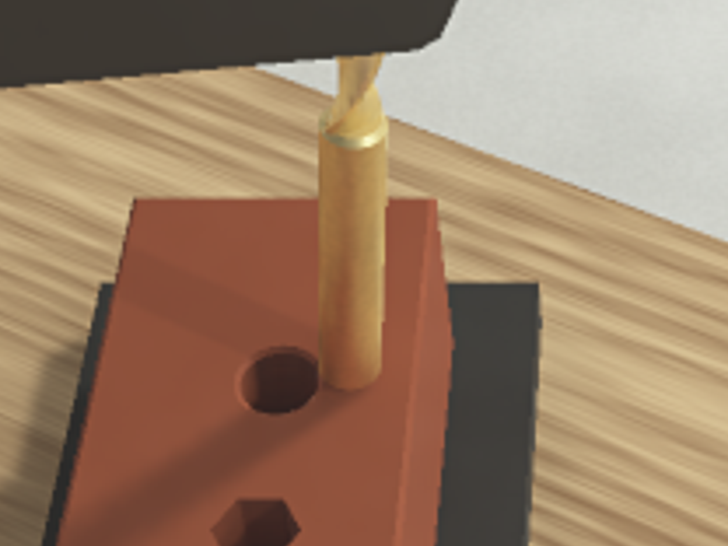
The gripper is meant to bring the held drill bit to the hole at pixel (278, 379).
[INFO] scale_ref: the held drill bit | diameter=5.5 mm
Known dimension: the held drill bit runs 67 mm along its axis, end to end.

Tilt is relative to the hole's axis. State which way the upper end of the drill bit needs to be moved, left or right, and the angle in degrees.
Left, 6 degrees
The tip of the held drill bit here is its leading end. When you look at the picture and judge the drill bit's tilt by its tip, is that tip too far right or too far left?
The tip is too far left.
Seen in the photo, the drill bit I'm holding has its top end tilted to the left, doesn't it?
No
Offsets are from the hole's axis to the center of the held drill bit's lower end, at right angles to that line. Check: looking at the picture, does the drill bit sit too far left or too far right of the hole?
Too far right
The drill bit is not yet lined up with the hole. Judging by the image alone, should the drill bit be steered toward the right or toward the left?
Toward the left
